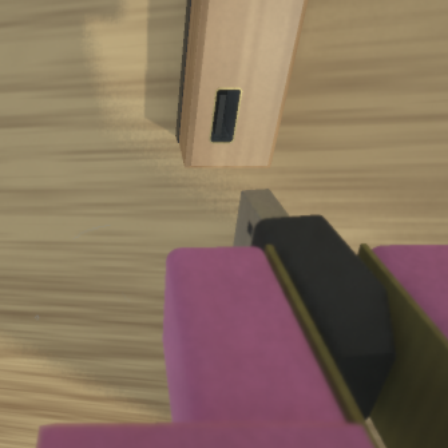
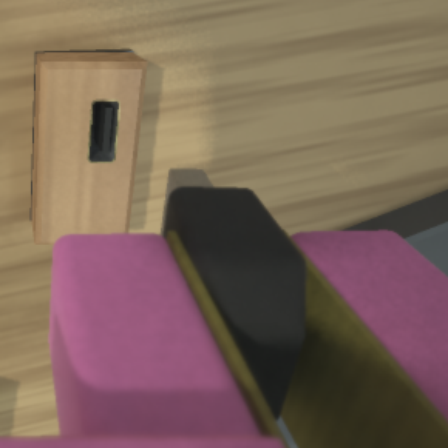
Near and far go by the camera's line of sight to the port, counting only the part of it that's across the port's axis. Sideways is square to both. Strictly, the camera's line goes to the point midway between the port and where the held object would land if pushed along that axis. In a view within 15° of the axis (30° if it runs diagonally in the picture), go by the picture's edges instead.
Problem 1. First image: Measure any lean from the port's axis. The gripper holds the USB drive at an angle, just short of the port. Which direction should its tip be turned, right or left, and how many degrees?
Right, 6.5 degrees

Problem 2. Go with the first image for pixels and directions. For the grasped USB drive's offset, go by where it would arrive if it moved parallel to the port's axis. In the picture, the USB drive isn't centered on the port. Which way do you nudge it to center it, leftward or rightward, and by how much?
Rightward, 3.1 mm

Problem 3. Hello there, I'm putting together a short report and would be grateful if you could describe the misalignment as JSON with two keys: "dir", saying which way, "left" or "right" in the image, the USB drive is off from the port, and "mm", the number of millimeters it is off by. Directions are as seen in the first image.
{"dir": "left", "mm": 3.1}

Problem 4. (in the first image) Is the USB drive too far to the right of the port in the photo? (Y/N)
N
